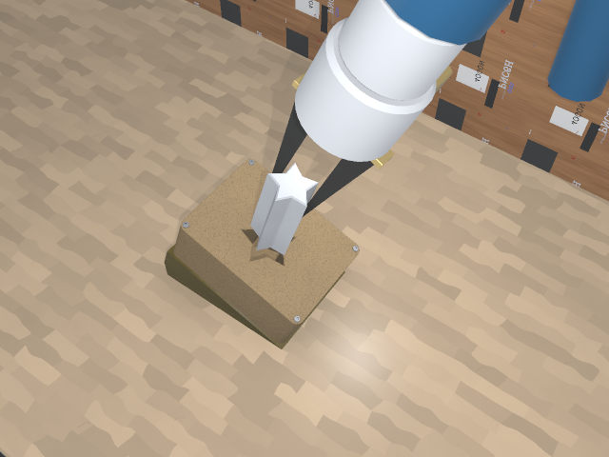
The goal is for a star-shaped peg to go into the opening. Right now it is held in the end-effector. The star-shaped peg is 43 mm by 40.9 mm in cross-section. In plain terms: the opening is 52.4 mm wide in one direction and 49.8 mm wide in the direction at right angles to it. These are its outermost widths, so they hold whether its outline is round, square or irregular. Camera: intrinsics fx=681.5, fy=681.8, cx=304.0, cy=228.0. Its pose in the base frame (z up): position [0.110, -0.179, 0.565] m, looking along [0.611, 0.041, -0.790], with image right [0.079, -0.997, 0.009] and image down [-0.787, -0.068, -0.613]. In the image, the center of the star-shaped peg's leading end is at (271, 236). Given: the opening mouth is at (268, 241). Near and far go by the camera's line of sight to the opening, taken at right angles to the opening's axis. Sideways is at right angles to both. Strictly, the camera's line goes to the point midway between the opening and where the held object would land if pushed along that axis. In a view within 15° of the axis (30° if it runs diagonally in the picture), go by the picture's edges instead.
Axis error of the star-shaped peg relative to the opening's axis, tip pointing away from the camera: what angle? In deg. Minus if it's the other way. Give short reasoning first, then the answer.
If it were straight, the star-shaped peg would be seen about 29° from end-on
It's seen about 29° from end-on
Its tail end leans 29 - 29 = 0°
Answer: 0
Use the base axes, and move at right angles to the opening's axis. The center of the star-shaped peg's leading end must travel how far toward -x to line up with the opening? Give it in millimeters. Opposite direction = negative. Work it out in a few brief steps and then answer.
Move to the right ≈ -0.4 mm, along [-0.29, -0.90, -0.32]
Move further from the camera ≈ -2.2 mm, along [0.94, -0.33, 0.07]
x: -0.4 × -0.29 + -2.2 × 0.94 = -2.0 mm
Answer: 2.0
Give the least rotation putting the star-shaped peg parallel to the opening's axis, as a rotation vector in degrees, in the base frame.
[3, -2, 0]
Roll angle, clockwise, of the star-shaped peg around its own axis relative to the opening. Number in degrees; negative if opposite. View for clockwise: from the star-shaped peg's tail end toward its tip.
3
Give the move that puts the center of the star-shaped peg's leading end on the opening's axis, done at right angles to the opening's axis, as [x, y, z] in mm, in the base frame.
[-2.0, 1.1, 0.0]
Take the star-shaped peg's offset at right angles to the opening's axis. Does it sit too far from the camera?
Yes.
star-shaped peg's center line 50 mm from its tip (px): (282, 210)
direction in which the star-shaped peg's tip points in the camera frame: [-0.23, 0.46, 0.86]
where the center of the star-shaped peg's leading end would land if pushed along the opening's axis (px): (269, 239)
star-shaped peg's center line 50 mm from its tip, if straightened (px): (285, 212)
